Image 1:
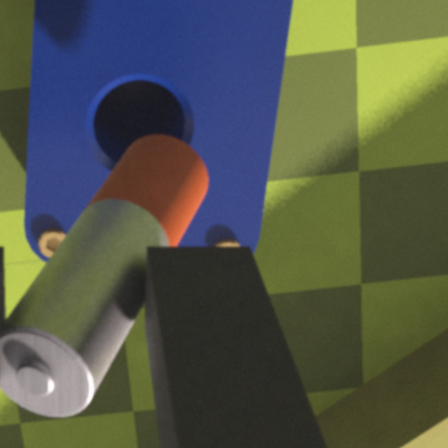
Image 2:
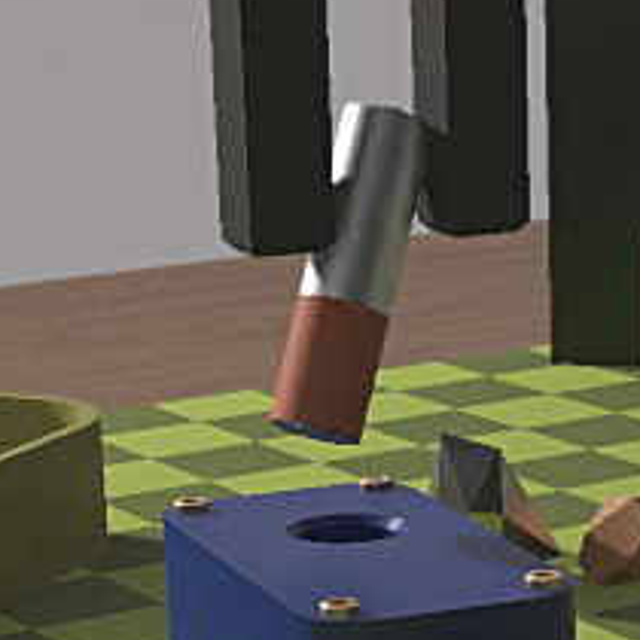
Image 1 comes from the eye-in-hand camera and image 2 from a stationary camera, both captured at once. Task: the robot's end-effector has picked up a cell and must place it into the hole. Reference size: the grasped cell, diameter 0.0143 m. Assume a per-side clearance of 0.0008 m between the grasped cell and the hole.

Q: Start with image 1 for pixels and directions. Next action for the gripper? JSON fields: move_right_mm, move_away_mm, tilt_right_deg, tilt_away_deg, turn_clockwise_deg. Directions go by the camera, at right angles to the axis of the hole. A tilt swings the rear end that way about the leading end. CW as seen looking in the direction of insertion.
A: {"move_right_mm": -2.6, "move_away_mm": -3.8, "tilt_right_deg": 25, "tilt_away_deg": -7, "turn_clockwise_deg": 0}
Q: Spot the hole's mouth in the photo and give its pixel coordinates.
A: (139, 127)
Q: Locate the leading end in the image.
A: (165, 173)
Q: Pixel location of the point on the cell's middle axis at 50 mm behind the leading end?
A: (37, 374)
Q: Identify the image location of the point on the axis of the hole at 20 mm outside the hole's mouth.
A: (146, 166)
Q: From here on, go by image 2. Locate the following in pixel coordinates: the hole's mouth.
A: (346, 528)
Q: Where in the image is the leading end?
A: (314, 434)
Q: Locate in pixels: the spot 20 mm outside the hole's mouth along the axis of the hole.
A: (341, 399)
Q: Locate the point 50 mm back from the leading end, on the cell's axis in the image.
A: (389, 118)
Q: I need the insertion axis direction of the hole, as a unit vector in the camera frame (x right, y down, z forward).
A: [0.02, 0.95, 0.32]
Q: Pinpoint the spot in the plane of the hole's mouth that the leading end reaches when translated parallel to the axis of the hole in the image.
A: (318, 526)
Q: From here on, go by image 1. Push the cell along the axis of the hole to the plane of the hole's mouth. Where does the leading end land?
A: (158, 144)
